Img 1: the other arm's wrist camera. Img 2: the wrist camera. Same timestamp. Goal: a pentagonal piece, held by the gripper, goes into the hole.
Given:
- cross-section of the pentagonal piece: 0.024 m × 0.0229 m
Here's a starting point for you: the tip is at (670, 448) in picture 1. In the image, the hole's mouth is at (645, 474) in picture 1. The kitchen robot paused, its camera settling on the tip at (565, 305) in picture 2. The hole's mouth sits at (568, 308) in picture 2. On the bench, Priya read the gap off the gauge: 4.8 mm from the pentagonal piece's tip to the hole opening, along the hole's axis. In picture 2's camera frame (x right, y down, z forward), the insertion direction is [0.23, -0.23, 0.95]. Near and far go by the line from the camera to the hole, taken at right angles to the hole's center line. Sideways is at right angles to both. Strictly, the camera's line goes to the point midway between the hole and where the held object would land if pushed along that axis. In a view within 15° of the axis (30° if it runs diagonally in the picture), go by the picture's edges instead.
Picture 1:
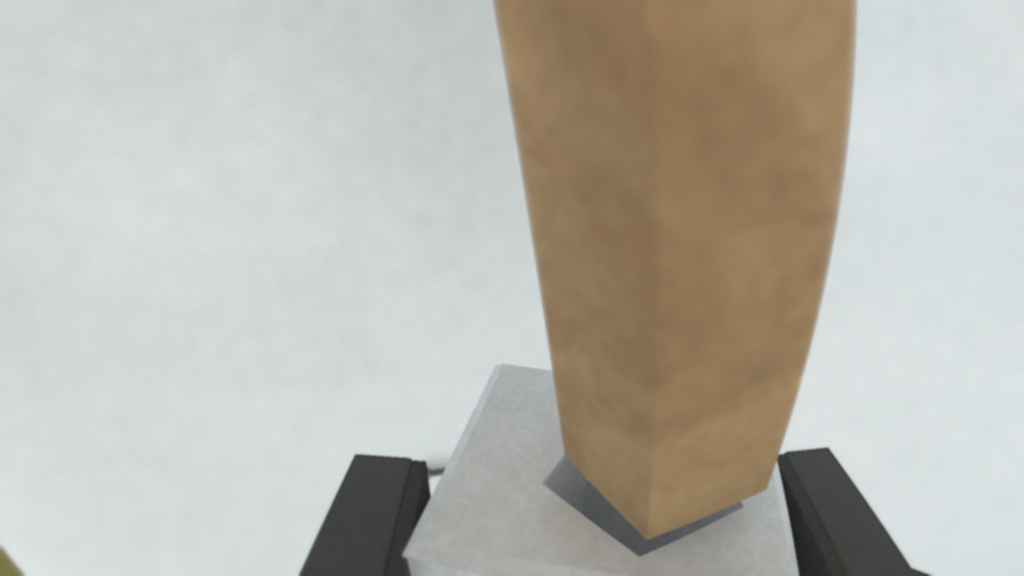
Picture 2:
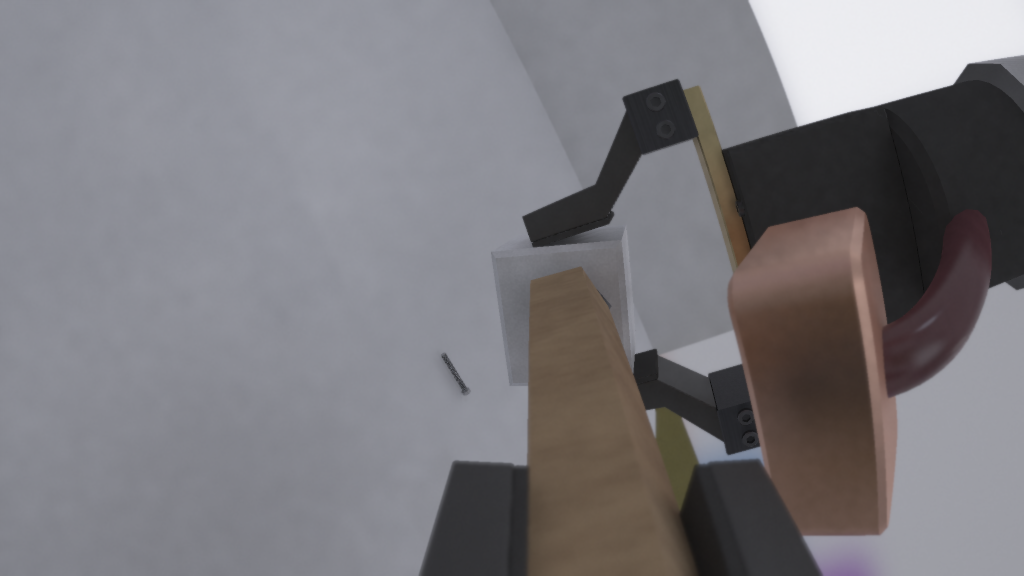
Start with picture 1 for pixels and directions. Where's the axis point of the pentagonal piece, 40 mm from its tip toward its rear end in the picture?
(681, 106)
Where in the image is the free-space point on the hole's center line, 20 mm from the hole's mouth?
(673, 336)
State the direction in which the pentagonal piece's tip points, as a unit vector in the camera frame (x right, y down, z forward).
[0.15, 0.81, 0.56]
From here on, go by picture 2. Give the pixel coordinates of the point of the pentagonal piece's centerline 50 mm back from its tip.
(579, 394)
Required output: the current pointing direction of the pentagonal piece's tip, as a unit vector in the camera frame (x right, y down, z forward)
[0.03, -0.32, 0.95]
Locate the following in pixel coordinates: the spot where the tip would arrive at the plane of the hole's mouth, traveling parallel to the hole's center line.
(567, 301)
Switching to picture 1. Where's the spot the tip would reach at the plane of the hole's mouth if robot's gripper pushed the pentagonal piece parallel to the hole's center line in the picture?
(663, 476)
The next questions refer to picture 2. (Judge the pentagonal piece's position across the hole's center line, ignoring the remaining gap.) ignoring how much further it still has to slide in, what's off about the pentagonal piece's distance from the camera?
it's too close
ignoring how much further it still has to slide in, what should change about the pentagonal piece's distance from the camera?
make it farther
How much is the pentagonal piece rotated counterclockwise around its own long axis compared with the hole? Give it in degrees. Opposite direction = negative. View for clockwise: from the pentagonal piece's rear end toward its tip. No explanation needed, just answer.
-9
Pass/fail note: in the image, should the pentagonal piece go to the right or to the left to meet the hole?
To the right
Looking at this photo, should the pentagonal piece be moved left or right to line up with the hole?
It should be moved right.
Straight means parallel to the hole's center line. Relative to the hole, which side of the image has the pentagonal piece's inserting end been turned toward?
Left
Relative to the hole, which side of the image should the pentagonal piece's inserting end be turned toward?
Right
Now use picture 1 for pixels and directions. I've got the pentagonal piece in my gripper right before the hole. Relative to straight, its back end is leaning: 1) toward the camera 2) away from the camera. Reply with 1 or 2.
1
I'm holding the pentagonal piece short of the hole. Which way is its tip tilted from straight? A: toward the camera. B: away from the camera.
B
